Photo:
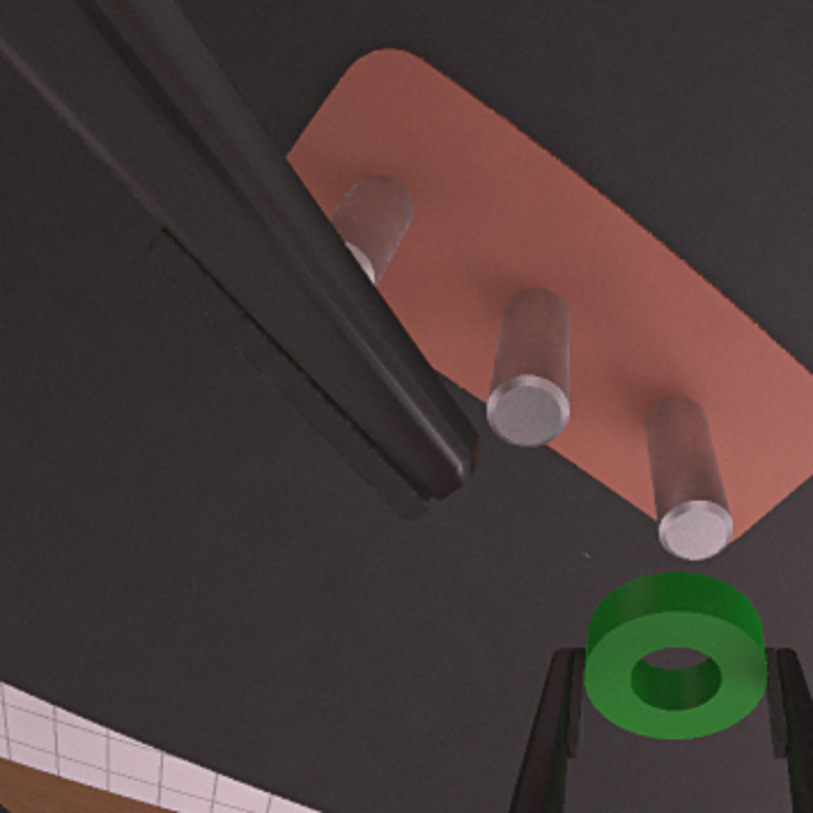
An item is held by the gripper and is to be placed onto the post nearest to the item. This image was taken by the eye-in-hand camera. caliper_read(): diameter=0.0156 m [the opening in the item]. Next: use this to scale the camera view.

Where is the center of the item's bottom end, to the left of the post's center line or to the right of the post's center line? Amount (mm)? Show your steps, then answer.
Leading end at (674, 638), post at (696, 535)
Gap along the axis ≈ 29.6 mm
Pushed straight on, it lands at (661, 537)
Its miss has a component of 35.5 px to the left
Scale that way ≈ 4.99 px/mm
Offset = 35.5 / 4.99 = 7.1 mm
So: 7.1 mm left
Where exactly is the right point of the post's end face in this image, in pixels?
(727, 530)
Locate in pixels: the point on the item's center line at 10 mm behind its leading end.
(676, 679)
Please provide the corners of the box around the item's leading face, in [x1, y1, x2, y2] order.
[587, 571, 762, 697]
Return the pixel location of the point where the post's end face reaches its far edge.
(700, 558)
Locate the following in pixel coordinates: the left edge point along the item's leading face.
(588, 647)
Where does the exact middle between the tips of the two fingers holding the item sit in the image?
(675, 654)
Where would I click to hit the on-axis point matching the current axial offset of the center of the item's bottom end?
(715, 636)
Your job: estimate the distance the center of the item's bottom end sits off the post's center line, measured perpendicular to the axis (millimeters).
7.2
